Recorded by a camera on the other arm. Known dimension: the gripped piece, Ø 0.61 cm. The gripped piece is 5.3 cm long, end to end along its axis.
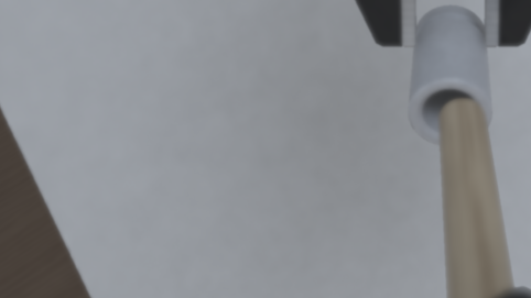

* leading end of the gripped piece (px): (462,119)
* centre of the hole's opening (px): (450,115)
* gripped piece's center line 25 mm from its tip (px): (476,251)
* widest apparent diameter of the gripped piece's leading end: 47 px
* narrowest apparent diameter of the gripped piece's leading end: 40 px
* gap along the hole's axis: 8.8 mm
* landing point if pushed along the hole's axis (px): (461,81)
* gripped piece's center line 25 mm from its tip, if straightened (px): (465,272)
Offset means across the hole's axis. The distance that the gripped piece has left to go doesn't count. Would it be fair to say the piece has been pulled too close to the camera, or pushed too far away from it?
pulled
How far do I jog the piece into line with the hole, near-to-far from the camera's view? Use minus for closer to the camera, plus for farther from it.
+5.9 mm
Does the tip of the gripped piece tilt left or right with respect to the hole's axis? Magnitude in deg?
left, 2.4°
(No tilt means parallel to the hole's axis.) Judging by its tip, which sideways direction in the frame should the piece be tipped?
Right
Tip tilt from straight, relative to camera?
6.1° away from the camera.
